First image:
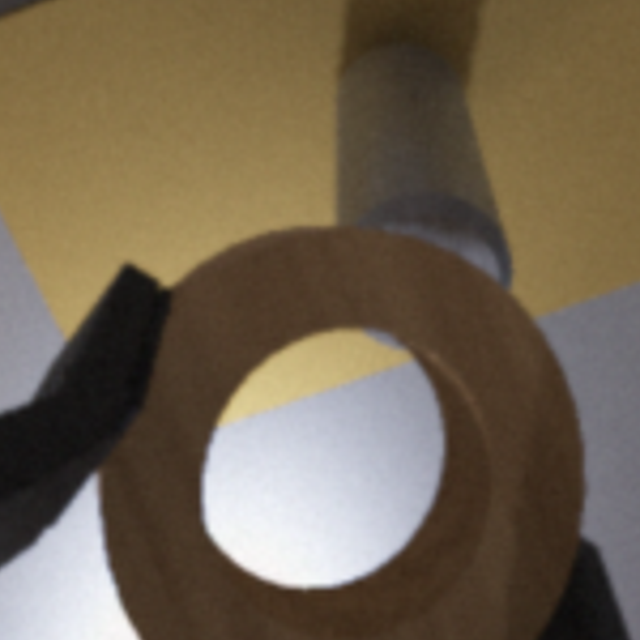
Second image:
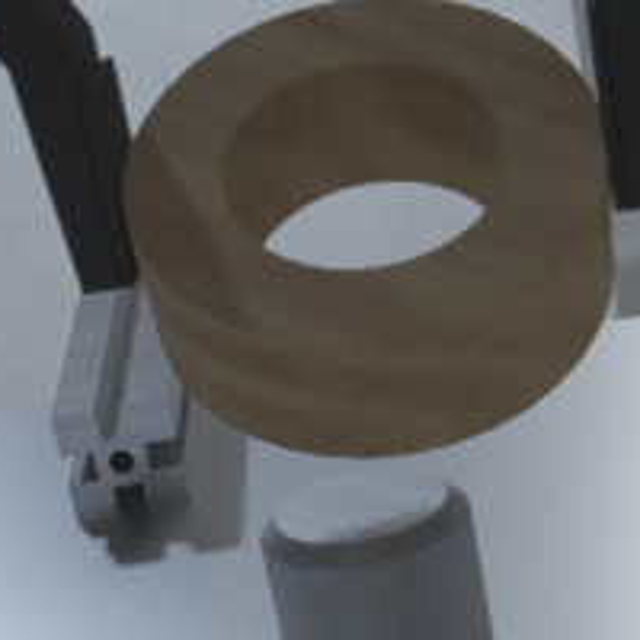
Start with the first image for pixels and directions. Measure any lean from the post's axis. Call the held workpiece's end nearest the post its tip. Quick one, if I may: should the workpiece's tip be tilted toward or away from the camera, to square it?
Toward
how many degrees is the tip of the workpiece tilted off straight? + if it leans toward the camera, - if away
-25°
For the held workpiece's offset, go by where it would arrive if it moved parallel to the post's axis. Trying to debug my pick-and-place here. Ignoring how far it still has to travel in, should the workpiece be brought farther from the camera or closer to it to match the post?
Closer
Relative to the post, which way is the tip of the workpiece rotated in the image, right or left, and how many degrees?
Left, 13 degrees
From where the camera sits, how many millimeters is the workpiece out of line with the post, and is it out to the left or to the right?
13.2 mm, to the left
